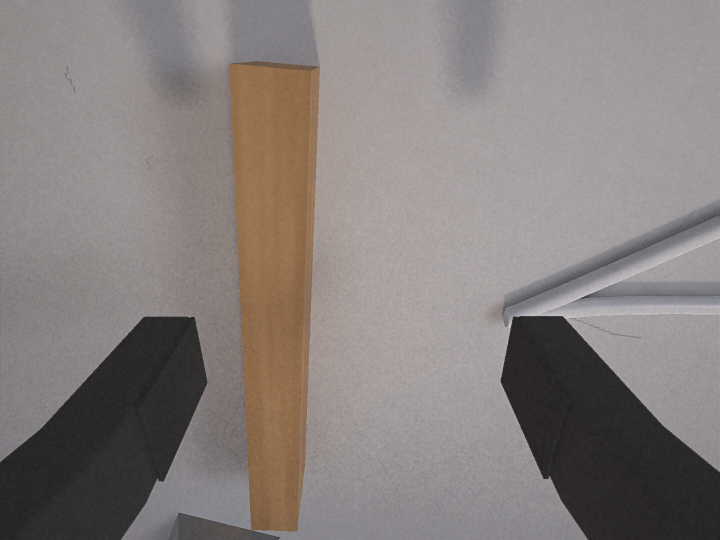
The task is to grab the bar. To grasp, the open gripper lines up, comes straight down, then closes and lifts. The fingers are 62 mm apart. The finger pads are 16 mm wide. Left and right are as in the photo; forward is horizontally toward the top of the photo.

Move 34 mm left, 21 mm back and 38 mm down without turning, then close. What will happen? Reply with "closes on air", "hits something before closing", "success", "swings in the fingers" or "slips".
success
